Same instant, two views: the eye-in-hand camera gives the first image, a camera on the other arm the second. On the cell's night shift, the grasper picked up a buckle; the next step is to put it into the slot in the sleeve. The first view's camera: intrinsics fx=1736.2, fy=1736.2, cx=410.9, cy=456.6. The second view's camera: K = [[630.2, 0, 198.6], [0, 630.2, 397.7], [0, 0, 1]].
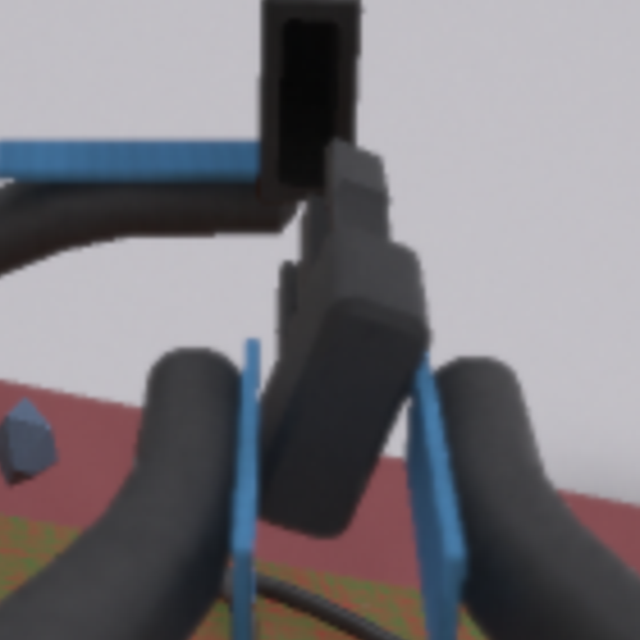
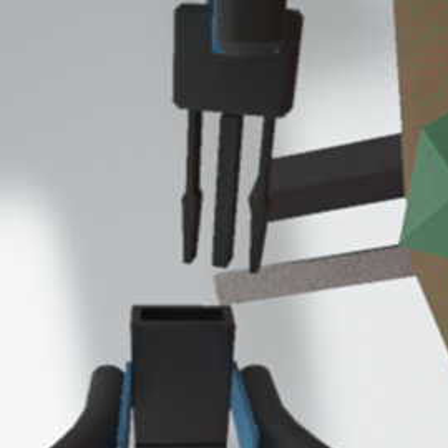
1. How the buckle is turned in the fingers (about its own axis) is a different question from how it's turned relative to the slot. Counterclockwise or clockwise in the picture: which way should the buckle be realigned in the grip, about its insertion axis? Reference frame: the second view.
counterclockwise
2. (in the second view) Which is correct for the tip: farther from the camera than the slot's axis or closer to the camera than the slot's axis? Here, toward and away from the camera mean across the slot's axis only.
Farther
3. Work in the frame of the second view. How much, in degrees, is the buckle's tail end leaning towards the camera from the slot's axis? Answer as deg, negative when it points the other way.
0.0
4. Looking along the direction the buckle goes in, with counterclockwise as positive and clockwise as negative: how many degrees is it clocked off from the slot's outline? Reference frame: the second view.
-18.5°
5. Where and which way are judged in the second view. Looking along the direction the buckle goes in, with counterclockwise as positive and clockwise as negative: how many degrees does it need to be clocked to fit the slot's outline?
18.5°
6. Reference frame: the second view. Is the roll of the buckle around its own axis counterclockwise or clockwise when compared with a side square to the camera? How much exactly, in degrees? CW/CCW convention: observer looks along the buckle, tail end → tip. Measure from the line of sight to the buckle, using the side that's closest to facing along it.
11.9 degrees clockwise
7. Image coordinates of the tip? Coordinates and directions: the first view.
(329, 215)
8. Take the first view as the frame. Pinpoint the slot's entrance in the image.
(308, 105)
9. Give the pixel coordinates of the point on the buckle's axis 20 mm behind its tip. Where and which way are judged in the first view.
(333, 300)
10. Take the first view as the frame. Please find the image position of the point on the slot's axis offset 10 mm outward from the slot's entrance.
(308, 137)
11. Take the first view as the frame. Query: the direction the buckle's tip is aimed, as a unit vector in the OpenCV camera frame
[-0.06, -0.49, 0.87]
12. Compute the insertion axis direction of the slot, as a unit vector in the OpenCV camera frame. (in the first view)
[-0.06, -0.48, 0.88]
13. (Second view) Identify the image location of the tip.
(222, 264)
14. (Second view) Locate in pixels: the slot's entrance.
(182, 314)
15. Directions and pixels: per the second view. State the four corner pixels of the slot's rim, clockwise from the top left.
(140, 308), (223, 308), (225, 320), (140, 320)
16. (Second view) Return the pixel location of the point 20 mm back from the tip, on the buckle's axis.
(229, 158)
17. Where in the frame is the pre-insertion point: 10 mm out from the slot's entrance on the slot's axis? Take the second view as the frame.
(183, 267)
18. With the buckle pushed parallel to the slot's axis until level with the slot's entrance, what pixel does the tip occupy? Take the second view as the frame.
(219, 309)
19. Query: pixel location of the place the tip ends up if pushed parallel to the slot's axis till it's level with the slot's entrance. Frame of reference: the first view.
(327, 180)
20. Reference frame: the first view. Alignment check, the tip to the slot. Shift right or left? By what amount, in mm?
1.7 mm left
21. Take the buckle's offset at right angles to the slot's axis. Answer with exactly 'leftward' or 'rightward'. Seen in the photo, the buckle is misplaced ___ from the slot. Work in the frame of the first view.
rightward
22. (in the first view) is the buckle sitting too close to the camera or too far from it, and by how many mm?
too far from the camera, 7.9 mm
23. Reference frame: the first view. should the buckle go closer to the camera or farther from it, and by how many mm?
closer to the camera, 7.9 mm
